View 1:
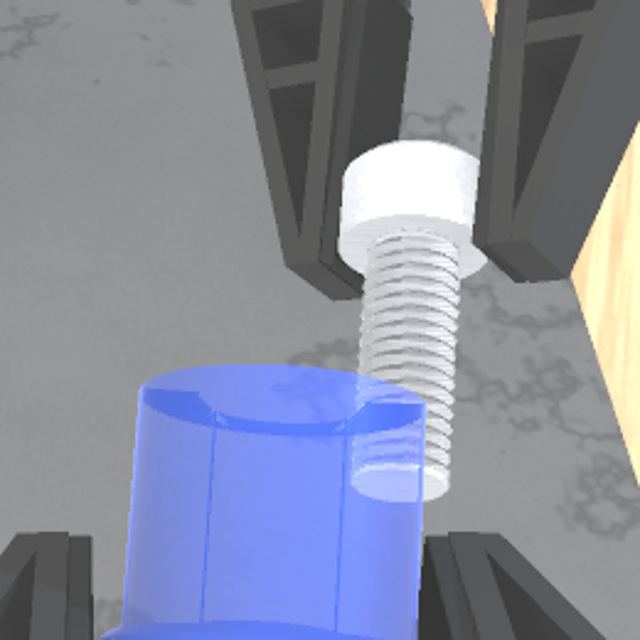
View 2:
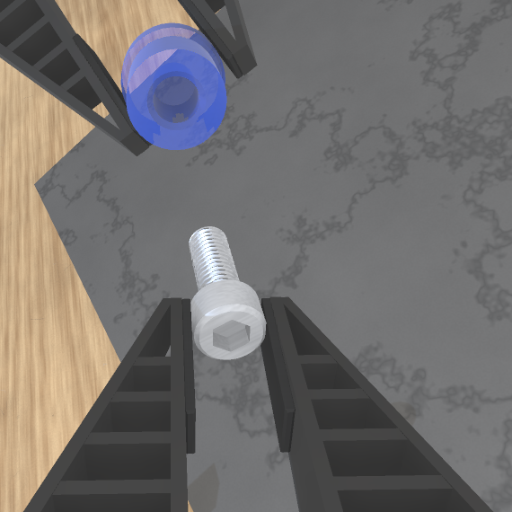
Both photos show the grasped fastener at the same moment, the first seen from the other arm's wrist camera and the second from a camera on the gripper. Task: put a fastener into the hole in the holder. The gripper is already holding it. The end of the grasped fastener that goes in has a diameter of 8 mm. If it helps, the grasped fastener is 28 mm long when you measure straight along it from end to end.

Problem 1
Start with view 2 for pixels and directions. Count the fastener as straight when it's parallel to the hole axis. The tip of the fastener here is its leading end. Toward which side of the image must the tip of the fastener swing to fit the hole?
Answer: Right
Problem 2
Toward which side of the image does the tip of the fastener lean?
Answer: Left
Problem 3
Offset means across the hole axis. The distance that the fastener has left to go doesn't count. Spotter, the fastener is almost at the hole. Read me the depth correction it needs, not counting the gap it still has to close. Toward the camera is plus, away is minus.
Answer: +28.8 mm
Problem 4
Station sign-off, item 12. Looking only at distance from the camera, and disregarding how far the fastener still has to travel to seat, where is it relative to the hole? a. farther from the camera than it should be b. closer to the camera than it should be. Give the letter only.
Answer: a
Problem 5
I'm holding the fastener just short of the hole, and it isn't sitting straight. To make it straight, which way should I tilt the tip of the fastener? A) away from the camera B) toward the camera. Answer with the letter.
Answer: A
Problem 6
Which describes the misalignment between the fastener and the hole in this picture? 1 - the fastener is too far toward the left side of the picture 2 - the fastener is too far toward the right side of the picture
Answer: 2
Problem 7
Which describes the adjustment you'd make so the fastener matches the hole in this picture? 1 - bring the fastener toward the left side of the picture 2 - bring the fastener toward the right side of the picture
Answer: 1
